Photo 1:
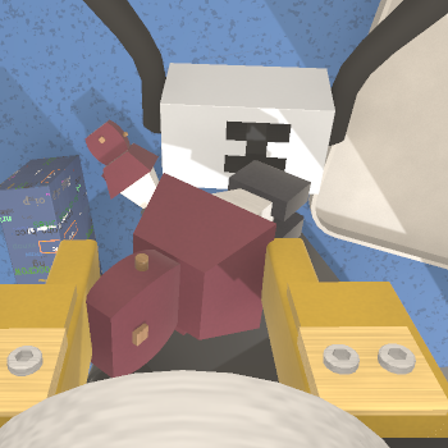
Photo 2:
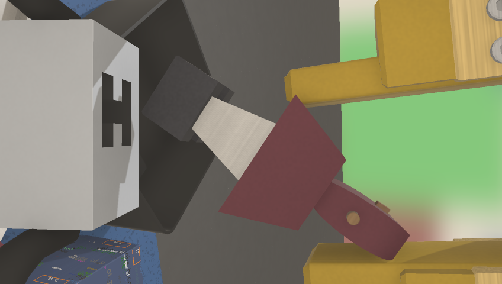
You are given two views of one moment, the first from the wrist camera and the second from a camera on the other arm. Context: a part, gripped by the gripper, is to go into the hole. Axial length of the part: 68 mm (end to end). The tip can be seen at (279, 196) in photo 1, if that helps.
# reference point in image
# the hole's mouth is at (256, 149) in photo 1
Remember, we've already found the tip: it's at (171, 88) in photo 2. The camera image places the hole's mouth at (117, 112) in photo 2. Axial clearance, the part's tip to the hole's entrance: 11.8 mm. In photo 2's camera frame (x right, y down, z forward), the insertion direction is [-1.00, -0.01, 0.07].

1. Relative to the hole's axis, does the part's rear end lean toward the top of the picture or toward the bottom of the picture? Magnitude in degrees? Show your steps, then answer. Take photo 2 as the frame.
Tip at (171, 88)
50 mm back along its center line: (329, 195)
If it were straight, that would be at (360, 88)
The difference has a component of 103.9 px toward the bottom of the picture
At about 3.91 px/mm, that's 103.9 / 3.91 = 26.6 mm
Its rear end leans asin(26.6 / 50) = 32° that way, so its tip points toward the top of the picture
So: 32° down
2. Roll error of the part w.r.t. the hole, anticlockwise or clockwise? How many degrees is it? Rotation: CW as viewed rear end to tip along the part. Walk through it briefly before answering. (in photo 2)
Across its tip, its midline runs from (155, 114) to (187, 63)
Matched to the hole, that would run from (155, 114) to (187, 63)
So it's rolled about 0°
So: 0°
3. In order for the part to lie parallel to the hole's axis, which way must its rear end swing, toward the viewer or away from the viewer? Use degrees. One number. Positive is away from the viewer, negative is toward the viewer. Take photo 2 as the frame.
11
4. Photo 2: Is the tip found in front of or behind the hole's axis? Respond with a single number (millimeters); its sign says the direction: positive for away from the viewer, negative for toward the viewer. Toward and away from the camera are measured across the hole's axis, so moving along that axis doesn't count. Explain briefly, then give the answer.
Photo 2: tip at (171, 88), hole at (117, 112)
Photo 1: tip at (279, 196), hole at (256, 149)
Let g be the gap along the axis, d the offset away from photo 2's camera, and s the offset downward in photo 2
s ≈ -6.1 mm
In photo 2 it looks 13.8 mm out along the axis: 0.92 g + 0.39 d + 0.01 s = 13.8
In photo 1 it looks 13.0 mm out along the axis: 0.57 g + 0.82 d + 0.01 s = 13.0
Solving: g = 11.8 mm, d = 7.7 mm
So: 7.7
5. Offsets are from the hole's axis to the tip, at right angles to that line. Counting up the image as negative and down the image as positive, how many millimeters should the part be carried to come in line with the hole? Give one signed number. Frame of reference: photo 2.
+6.1 mm
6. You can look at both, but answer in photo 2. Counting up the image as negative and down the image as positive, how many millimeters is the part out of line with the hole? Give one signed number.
-6.1 mm
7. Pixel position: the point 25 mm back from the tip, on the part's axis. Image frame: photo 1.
(226, 238)
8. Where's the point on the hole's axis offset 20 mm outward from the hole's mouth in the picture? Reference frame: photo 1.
(256, 194)
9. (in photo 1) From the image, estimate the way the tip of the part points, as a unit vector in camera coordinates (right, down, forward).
[0.63, -0.42, 0.65]
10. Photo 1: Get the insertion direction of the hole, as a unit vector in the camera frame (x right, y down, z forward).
[0.11, -0.65, 0.75]
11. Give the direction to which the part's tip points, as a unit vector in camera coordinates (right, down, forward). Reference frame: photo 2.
[-0.82, -0.55, 0.17]
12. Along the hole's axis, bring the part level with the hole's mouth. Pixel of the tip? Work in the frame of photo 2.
(128, 88)
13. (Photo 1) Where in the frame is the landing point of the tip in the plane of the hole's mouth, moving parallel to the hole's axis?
(277, 170)
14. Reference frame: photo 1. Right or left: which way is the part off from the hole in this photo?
It's off to the right.
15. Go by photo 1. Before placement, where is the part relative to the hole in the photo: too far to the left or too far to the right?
It's too far to the right.
